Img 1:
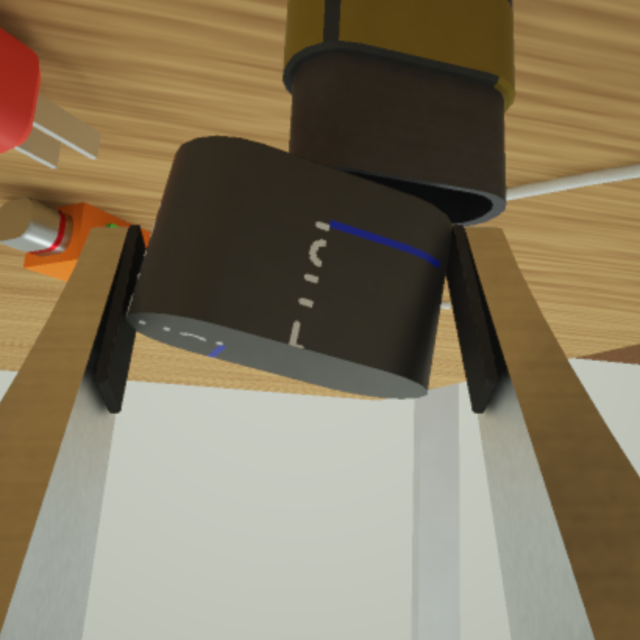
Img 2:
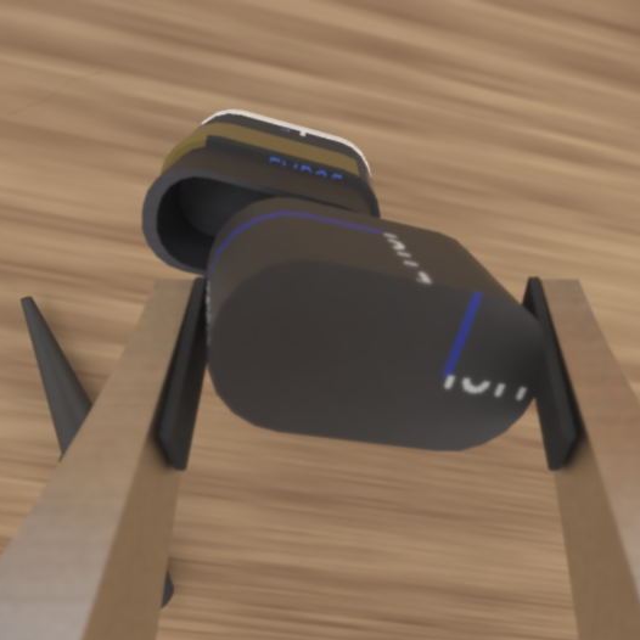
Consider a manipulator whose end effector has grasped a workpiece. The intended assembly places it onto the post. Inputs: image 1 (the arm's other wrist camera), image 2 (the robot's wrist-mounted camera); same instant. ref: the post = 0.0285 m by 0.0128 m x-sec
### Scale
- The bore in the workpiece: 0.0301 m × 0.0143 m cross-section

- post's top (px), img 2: (262, 239)
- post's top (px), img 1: (397, 200)
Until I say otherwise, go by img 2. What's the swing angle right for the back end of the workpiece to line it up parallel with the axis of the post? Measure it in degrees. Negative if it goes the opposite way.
-9
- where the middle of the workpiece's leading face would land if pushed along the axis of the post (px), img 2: (348, 278)
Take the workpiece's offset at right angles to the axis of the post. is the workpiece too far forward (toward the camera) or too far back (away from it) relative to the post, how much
too far back, 4.0 mm
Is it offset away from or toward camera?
Away
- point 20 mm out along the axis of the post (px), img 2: (244, 300)
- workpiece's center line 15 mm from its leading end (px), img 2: (376, 343)
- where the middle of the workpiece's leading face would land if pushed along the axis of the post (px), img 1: (316, 178)
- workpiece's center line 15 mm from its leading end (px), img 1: (287, 320)
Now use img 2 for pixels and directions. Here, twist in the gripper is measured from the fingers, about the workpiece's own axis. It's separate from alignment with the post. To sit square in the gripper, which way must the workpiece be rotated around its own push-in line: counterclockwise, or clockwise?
It must be rotated counterclockwise, by 17 degrees.
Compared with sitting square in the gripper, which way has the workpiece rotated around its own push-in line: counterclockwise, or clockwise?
It has rotated clockwise, by 17 degrees.
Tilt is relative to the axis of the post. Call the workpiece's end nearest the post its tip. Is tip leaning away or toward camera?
toward
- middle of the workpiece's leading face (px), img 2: (349, 286)
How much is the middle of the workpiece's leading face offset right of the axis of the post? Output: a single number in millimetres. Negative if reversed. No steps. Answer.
11.0
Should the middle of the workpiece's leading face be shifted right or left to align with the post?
left
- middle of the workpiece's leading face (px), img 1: (315, 200)
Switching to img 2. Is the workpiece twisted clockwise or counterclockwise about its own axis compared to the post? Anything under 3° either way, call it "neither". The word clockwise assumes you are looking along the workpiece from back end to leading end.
neither
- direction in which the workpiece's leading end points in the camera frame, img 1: [0.21, -0.93, 0.29]
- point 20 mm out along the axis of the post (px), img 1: (393, 355)
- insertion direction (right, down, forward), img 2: [-0.06, -0.44, 0.90]
